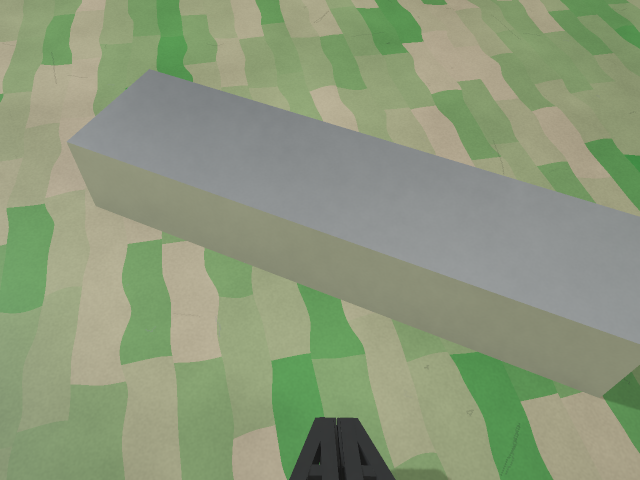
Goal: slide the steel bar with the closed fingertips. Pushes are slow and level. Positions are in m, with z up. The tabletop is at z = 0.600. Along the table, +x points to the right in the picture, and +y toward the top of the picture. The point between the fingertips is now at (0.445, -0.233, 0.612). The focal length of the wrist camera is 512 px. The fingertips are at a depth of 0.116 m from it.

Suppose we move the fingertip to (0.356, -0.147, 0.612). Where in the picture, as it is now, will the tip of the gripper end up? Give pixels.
(58, 157)

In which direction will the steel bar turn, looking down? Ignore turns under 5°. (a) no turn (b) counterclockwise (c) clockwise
a
